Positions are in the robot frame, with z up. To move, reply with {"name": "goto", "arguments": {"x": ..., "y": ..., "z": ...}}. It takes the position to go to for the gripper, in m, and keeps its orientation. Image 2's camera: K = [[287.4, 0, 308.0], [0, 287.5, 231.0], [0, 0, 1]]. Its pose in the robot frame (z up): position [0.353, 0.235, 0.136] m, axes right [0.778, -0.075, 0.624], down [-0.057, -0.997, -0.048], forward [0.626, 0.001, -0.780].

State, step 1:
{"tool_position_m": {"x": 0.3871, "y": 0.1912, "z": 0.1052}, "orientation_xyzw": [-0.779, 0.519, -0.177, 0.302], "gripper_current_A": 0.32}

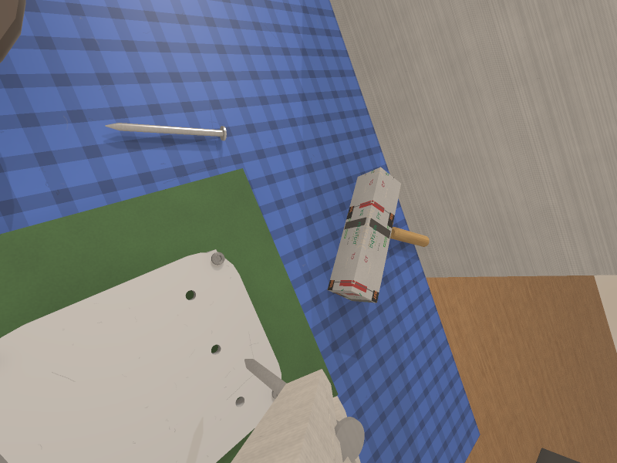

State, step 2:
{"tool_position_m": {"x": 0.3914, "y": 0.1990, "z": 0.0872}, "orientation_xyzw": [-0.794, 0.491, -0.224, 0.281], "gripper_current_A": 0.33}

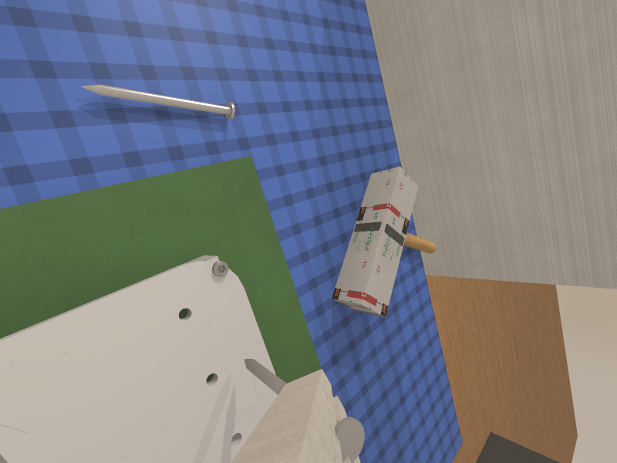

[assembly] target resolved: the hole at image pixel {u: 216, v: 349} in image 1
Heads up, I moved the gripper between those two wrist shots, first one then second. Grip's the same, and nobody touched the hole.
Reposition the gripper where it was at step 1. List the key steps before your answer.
Now at {"x": 0.3914, "y": 0.1990, "z": 0.0872}
Move by {"x": -0.0043, "y": -0.0078, "z": 0.0180}
x: 0.3914 - 0.0043 = 0.3871
y: 0.1990 - 0.0078 = 0.1912
z: 0.0872 + 0.0180 = 0.1052
Answer: {"name": "goto", "arguments": {"x": 0.3871, "y": 0.1912, "z": 0.1052}}

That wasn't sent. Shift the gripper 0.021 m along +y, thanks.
{"name": "goto", "arguments": {"x": 0.3914, "y": 0.2200, "z": 0.0872}}

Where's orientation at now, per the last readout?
[-0.794, 0.491, -0.224, 0.281]
